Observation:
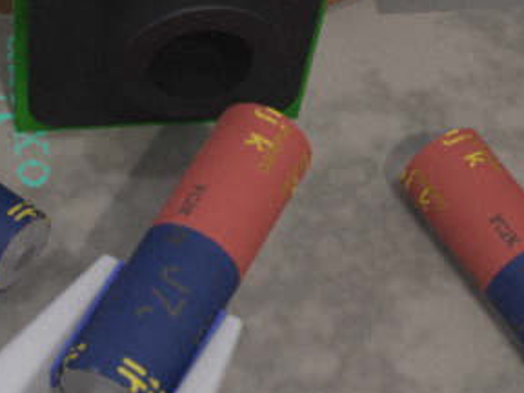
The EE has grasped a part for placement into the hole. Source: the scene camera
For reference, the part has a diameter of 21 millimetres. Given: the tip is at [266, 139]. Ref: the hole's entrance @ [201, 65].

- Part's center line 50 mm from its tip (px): [154, 321]

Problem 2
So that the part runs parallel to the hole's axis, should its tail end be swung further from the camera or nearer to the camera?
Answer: Further

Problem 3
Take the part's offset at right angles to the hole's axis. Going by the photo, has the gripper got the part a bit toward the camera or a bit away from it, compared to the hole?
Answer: A bit away from the camera, 14.9 mm.

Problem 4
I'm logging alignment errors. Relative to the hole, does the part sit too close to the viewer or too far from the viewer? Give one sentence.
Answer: It sits too far from the viewer.
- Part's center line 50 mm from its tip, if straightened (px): [306, 350]
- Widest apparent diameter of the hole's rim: 106 px
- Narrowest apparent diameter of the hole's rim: 67 px

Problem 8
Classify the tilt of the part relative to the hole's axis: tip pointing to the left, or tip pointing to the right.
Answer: Right
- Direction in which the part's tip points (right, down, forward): [0.49, -0.74, 0.46]
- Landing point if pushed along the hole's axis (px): [258, 100]
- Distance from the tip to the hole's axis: 18.1 mm
